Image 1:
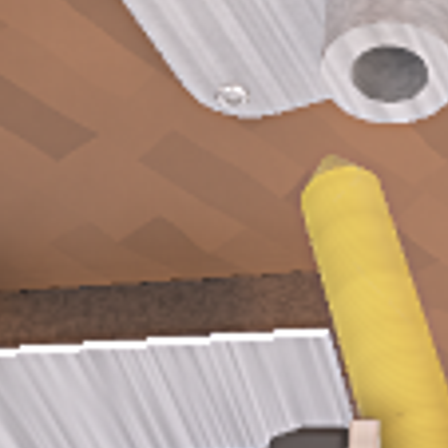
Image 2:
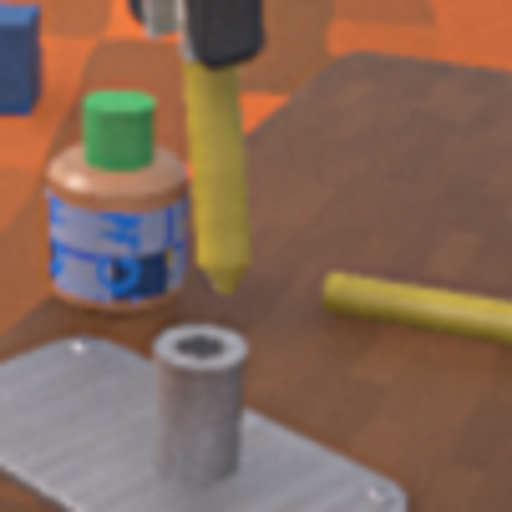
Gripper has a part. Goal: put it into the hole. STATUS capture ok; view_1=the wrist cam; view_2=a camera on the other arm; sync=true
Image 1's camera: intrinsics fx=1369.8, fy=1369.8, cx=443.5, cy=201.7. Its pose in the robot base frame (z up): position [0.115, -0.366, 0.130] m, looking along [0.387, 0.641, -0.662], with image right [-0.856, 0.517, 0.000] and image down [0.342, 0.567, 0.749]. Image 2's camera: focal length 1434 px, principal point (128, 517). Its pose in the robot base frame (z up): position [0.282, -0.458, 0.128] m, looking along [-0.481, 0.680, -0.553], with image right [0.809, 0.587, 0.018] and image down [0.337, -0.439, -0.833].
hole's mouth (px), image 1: (389, 74)
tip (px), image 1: (330, 161)
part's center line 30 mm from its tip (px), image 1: (404, 403)
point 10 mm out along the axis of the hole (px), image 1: (387, 142)
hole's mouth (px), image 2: (201, 346)
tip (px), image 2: (227, 293)
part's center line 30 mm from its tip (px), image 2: (213, 89)
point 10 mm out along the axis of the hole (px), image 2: (204, 289)
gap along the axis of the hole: 11.5 mm
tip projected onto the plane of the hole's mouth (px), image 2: (223, 361)
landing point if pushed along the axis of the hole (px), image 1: (336, 82)
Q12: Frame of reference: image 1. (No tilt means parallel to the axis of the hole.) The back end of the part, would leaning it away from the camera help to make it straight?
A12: Yes
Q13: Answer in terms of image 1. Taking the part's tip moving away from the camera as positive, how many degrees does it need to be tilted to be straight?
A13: -2°
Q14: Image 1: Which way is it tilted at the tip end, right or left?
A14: left
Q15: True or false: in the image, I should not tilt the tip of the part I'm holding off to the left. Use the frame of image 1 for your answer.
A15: True
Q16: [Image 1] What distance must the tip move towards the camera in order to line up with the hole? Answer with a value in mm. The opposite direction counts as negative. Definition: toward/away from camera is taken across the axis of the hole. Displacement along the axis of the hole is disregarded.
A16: 1.7
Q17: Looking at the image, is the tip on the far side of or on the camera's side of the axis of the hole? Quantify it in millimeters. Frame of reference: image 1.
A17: far side, 1.7 mm
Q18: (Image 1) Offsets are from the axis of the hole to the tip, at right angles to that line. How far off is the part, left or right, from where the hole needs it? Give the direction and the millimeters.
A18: 5.6 mm left
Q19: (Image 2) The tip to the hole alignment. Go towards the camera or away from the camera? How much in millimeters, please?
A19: away, 4.5 mm
